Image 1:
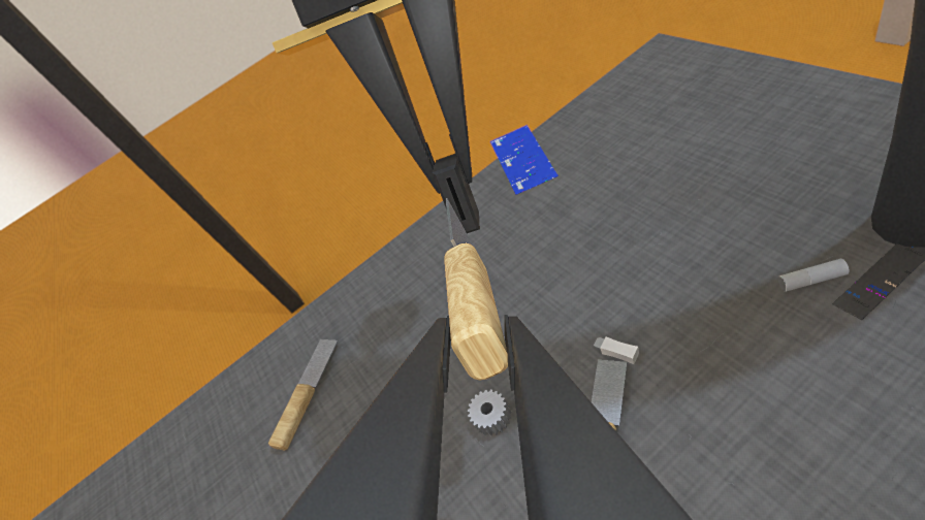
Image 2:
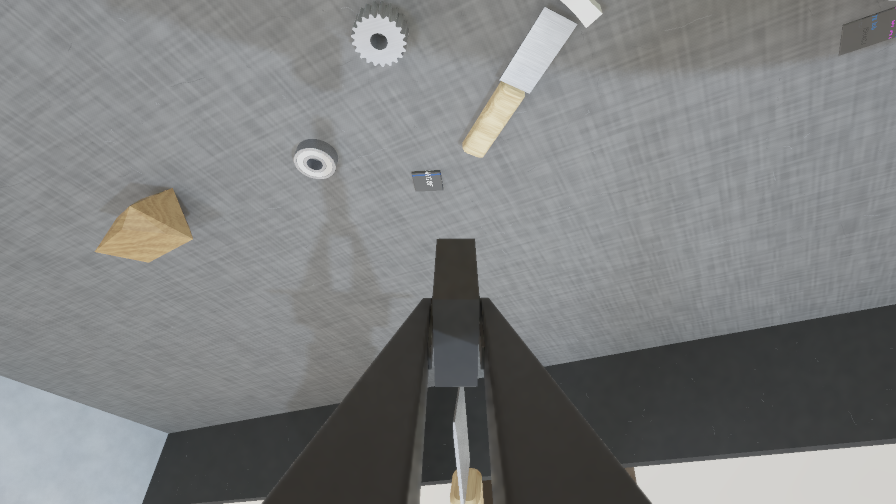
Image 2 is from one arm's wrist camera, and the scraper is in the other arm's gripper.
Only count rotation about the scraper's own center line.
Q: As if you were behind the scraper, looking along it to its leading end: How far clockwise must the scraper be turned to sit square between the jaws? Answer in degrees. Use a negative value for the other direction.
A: 25
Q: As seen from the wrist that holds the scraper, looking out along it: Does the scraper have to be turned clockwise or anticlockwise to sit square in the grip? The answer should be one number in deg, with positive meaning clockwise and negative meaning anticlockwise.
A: 25
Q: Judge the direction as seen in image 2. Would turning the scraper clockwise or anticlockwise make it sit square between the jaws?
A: Anticlockwise
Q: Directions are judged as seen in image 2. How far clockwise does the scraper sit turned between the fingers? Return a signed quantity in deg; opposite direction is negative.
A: 25
